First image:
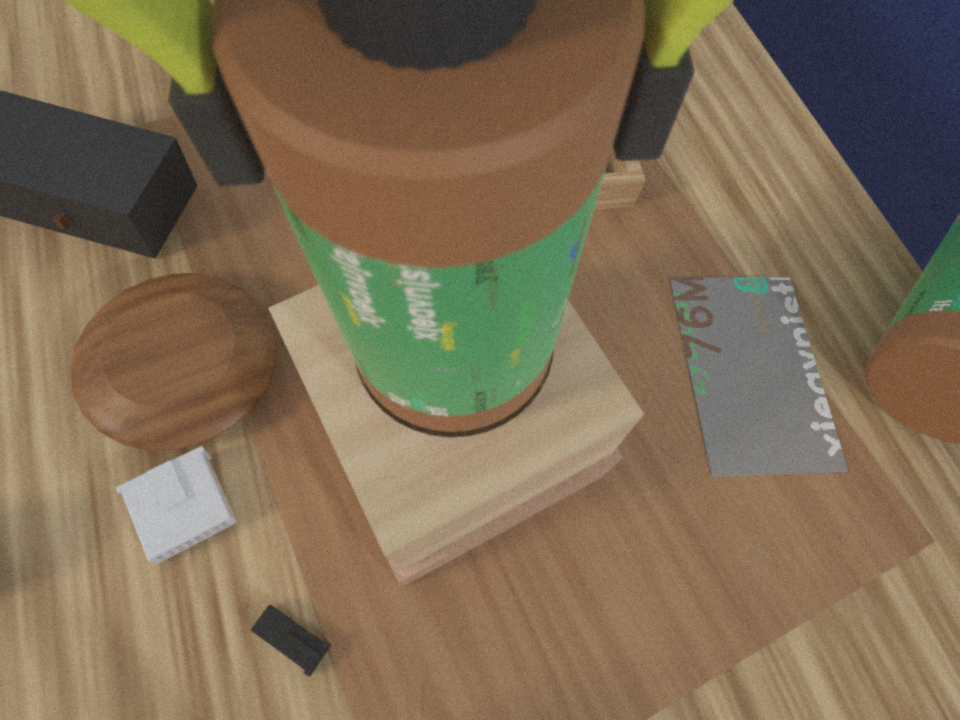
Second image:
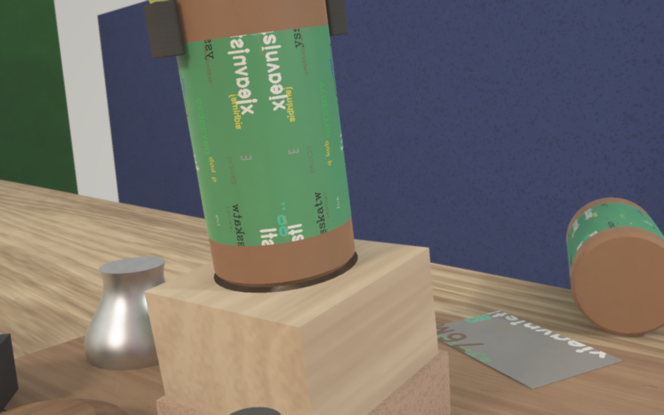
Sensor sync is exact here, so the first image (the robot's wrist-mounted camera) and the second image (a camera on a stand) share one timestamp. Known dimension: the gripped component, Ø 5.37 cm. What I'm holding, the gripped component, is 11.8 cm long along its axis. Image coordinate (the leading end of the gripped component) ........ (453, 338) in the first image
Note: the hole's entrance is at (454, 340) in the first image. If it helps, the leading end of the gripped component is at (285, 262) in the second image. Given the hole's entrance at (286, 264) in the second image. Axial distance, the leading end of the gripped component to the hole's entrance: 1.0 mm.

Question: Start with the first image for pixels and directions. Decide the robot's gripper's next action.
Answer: It's lined up and straight, so push it straight in.
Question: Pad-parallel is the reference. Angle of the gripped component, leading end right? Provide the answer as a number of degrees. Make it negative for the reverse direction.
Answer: 0
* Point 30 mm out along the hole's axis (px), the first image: (450, 288)
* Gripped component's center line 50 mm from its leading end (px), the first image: (446, 238)
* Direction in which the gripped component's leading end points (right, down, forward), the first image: [-0.01, 0.37, 0.93]
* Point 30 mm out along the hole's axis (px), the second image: (274, 188)
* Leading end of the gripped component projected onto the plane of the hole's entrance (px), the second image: (286, 264)
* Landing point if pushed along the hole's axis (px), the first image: (454, 340)
